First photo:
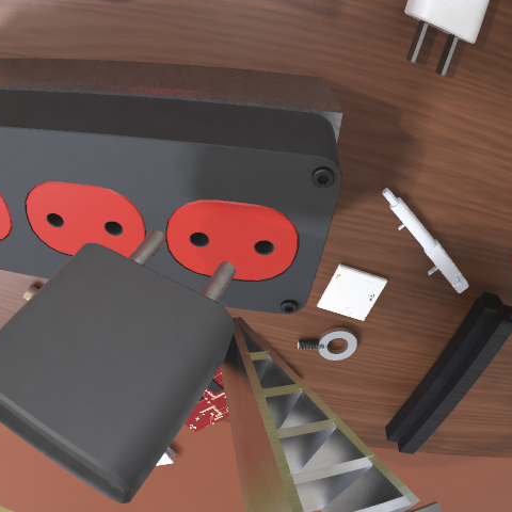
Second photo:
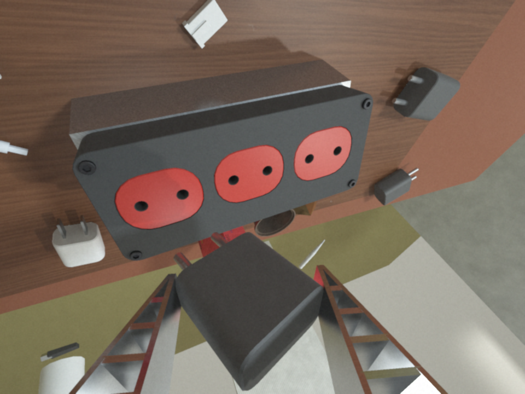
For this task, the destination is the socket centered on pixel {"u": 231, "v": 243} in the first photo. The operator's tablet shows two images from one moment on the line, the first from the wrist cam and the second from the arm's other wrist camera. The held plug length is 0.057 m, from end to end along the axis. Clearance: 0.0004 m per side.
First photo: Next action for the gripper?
Swing the held plug's tail end 19° to the right, pivoting on its leading end. Turn it 4° anticlockwise, as seen from its tail end. Shift the held plug 10 mm to the right and 15 mm further from the camera. Then slide it straight in.

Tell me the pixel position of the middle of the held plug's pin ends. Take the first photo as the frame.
[193, 250]

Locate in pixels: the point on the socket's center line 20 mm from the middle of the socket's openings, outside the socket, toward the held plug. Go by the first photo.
[223, 297]

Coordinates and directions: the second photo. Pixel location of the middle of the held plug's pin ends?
[196, 245]

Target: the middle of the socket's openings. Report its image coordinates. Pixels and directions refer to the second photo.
[162, 200]

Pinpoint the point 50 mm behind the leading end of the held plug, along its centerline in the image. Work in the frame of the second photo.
[273, 322]

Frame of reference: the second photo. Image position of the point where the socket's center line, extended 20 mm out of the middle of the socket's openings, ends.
[167, 226]

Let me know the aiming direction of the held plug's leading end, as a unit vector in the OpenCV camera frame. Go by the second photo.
[-0.68, -0.40, 0.61]

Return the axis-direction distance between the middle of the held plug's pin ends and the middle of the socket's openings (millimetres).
20 mm

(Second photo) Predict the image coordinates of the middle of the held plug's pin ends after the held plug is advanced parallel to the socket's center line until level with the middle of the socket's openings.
[188, 219]

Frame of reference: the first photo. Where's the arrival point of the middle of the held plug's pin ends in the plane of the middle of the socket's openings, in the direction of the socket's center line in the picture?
[204, 198]
